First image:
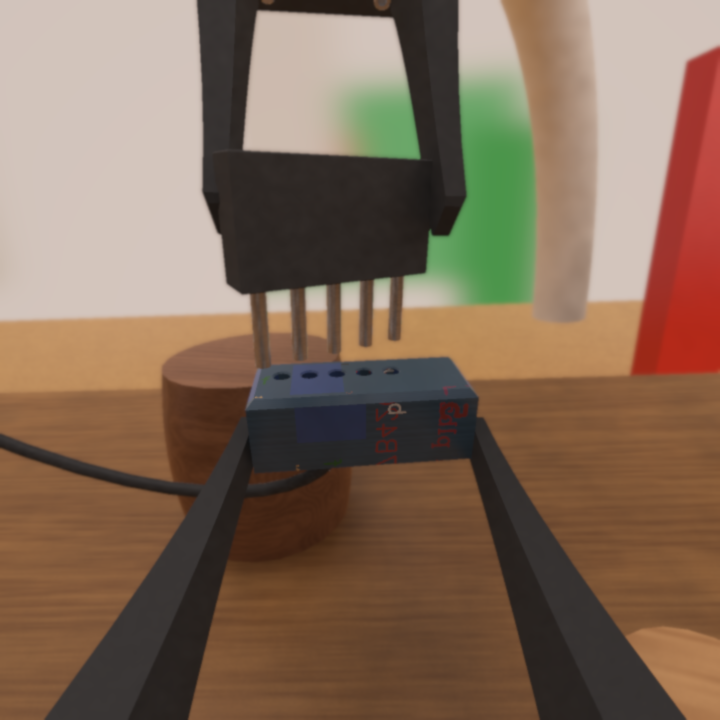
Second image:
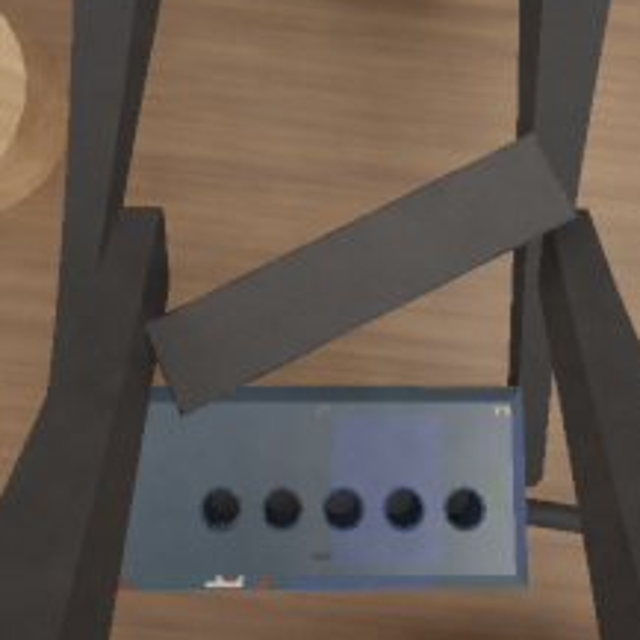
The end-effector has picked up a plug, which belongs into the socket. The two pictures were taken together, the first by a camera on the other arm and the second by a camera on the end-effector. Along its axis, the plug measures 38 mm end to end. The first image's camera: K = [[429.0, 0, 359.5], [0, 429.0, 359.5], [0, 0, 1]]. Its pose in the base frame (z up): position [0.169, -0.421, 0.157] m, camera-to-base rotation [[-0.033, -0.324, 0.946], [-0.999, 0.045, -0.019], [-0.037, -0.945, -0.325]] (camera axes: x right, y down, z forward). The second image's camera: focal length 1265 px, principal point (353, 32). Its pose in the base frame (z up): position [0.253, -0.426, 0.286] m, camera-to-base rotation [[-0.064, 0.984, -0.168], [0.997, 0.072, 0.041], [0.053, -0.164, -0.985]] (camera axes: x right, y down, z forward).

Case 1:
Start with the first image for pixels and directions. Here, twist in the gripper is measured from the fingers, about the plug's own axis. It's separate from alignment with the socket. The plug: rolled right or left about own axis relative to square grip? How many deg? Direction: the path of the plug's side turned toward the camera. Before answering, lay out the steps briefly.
Across its leading end, its midline runs from (256, 367) to (399, 337)
Square in the fingers, that would run from (252, 352) to (413, 349)
So it's rolled about 26° right
So: 26° right
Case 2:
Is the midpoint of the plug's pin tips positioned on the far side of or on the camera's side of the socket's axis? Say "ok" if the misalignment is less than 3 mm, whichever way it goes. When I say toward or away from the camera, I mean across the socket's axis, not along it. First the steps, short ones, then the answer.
Leading end at (334, 351), socket at (337, 373)
Gap along the axis ≈ 18.7 mm
Pushed straight in, it lands at (336, 424)
Its miss has a component of 50.7 px towards the camera
Scale that way ≈ 1.84 px/mm
Offset = 50.7 / 1.84 = 27.6 mm
So: Camera's side
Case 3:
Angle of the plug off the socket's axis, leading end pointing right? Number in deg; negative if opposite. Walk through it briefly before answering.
Leading end at (334, 351)
30 mm back along its center line: (333, 204)
If it were straight, that would be at (328, 204)
The difference has a component of 4.5 px right
At about 5.3 px/mm, that's 4.5 / 5.3 = 0.8 mm
Its tail end leans asin(0.8 / 30) = 2° that way, so its leading end points left
So: -2
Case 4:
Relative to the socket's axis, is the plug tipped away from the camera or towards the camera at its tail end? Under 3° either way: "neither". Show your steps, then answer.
If it were straight, the plug would be seen about 67° from end-on
It's seen about 68° from end-on
Its tail end leans 68 - 67 = 1° away from the camera, so its leading end points towards the camera
So: neither
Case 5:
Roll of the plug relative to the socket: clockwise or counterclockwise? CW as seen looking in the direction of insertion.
Counterclockwise
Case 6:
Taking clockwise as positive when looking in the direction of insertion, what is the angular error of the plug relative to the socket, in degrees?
-26°
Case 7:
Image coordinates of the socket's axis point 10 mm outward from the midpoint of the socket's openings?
(335, 341)
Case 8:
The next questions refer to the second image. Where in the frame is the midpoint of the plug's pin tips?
(358, 286)
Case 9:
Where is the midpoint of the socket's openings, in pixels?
(343, 509)
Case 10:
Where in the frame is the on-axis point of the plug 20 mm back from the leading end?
(359, 279)
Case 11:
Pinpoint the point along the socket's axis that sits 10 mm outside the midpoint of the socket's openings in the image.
(345, 517)
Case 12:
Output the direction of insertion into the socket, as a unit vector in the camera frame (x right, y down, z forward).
[-0.03, 0.26, 0.97]
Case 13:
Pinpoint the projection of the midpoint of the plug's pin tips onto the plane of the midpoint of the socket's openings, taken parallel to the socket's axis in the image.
(353, 295)
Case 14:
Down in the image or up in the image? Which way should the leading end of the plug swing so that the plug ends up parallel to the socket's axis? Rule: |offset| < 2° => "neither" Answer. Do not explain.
neither
